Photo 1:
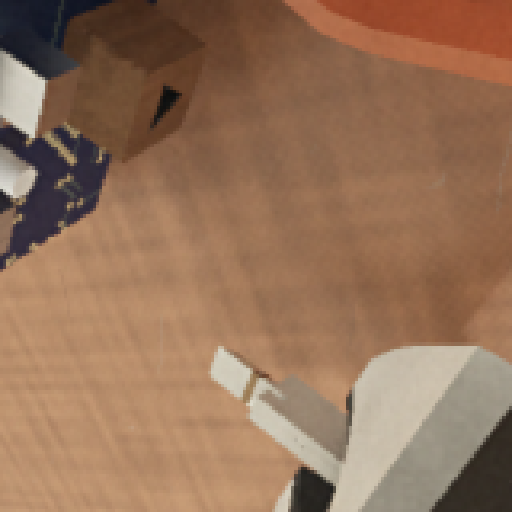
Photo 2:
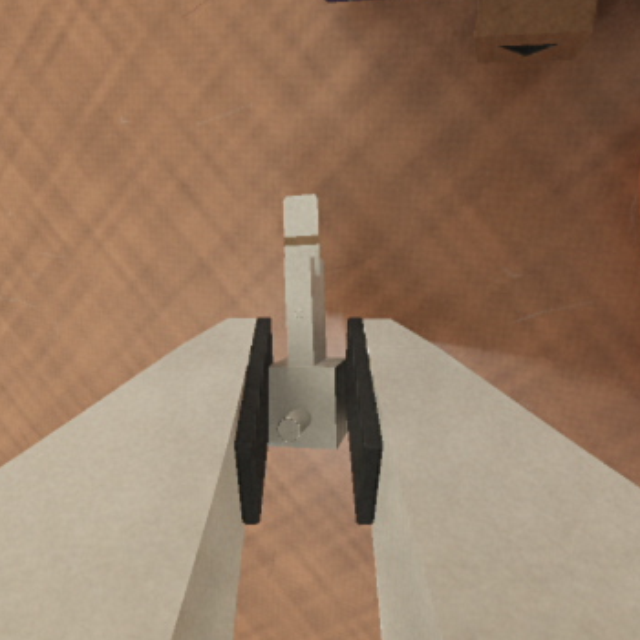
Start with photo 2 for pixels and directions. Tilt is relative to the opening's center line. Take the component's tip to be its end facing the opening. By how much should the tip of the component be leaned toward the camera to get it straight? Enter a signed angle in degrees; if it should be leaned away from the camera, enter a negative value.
12°
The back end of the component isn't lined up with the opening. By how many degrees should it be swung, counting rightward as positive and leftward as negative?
-7°
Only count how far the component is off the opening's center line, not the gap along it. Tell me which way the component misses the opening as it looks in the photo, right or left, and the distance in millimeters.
Left, 31.4 millimeters
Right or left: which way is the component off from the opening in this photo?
It's off to the left.
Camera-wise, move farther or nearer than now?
Nearer
